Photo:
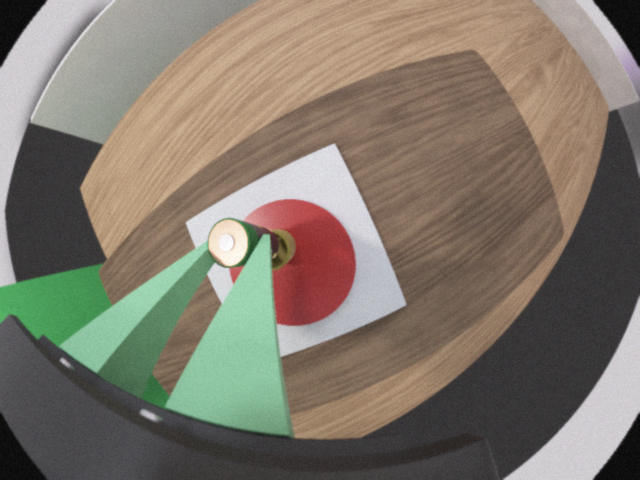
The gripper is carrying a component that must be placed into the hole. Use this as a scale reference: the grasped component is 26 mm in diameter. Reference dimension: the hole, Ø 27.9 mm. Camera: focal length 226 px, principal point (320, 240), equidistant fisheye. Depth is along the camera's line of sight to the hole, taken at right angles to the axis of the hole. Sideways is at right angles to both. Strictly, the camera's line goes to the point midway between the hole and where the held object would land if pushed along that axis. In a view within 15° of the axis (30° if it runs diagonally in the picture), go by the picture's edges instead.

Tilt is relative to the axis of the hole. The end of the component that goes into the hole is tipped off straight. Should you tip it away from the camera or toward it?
away

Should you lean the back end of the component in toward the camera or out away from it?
toward

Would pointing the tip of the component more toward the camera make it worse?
Yes

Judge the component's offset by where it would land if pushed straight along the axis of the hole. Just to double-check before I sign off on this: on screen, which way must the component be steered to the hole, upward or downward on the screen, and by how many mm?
Downward, 5.8 mm

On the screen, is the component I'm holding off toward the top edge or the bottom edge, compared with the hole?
top

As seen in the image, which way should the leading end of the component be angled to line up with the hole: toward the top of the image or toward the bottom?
top

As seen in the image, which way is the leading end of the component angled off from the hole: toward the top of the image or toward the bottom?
bottom

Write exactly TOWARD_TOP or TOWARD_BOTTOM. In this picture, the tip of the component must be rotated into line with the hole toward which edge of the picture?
TOWARD_TOP
